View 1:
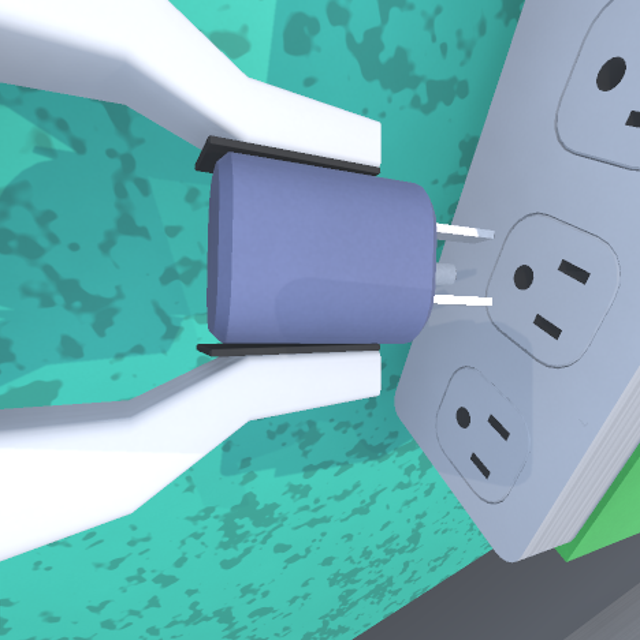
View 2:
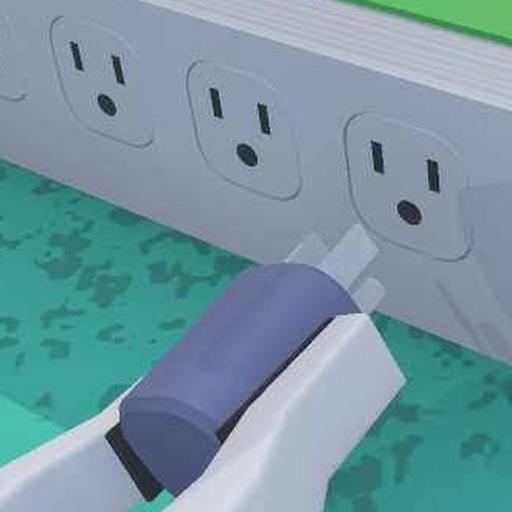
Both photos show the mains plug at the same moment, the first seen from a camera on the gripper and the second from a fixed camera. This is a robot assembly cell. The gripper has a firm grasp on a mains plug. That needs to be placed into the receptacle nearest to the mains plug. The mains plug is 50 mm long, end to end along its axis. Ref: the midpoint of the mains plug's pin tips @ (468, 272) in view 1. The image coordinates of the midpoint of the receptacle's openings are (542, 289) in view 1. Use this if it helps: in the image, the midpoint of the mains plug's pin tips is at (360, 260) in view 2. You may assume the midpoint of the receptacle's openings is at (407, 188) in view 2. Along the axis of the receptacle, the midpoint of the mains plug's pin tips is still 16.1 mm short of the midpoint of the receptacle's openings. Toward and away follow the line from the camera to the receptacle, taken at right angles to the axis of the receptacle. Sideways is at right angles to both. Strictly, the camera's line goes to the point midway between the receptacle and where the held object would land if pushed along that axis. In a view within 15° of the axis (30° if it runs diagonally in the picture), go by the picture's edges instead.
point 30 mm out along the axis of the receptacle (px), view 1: (428, 283)
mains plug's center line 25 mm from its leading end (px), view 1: (355, 263)
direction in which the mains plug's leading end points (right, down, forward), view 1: [0.92, 0.02, 0.40]
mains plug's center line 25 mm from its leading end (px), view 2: (280, 355)
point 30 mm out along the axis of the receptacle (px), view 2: (312, 280)
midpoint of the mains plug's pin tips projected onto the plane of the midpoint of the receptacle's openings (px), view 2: (408, 213)
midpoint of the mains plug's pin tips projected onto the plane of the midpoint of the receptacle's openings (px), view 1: (523, 276)

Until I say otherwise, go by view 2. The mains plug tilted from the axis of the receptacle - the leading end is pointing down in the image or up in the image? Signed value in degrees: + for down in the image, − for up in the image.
-4

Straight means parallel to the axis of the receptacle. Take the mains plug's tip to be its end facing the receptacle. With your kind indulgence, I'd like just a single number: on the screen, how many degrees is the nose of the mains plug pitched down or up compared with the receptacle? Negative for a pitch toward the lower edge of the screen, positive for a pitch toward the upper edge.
+4°

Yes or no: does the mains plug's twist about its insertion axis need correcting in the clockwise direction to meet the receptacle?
Yes

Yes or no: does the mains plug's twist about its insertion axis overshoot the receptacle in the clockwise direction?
No

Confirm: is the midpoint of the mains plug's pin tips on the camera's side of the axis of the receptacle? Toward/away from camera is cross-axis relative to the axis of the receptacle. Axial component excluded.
no

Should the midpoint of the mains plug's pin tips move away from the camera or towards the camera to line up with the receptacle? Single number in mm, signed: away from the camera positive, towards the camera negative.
-4.9

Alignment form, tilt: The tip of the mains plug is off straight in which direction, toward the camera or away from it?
The tip is off straight by 4° toward the camera.

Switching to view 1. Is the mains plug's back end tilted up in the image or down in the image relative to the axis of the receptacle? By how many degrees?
1° up

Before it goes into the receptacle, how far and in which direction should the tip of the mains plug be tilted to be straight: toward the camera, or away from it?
6° away from the camera
